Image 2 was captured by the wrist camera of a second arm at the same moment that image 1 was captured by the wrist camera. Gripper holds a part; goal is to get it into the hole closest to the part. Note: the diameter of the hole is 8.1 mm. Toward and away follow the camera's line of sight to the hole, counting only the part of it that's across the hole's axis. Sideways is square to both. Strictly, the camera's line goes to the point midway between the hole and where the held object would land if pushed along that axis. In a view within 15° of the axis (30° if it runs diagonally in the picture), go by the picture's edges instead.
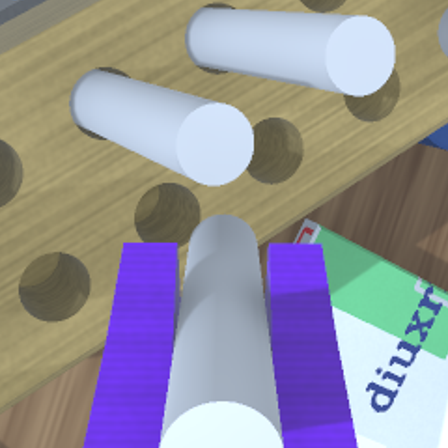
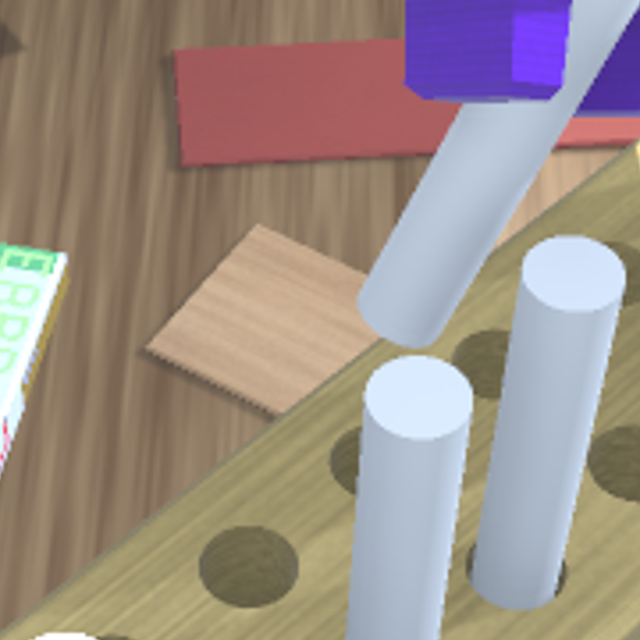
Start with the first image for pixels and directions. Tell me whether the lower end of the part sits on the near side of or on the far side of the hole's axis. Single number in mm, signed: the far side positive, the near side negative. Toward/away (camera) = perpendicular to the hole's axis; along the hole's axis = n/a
-0.6
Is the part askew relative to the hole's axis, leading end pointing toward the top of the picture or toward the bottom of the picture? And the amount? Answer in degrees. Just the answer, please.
up, 12°
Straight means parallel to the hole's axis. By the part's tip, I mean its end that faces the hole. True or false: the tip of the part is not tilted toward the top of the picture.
False
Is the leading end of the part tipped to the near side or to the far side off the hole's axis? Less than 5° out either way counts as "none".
far side
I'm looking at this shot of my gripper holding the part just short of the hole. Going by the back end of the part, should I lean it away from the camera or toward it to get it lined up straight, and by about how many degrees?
Away from the camera, 18°
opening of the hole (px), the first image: (168, 216)
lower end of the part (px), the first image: (223, 247)
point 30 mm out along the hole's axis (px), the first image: (272, 280)
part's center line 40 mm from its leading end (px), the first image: (222, 393)
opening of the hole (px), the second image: (378, 461)
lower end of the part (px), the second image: (398, 314)
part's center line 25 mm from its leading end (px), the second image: (551, 50)
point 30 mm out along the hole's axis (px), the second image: (401, 201)
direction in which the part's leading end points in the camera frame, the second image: [-0.35, 0.62, 0.71]
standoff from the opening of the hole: 18.6 mm
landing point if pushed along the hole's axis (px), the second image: (384, 466)
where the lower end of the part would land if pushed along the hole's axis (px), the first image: (164, 212)
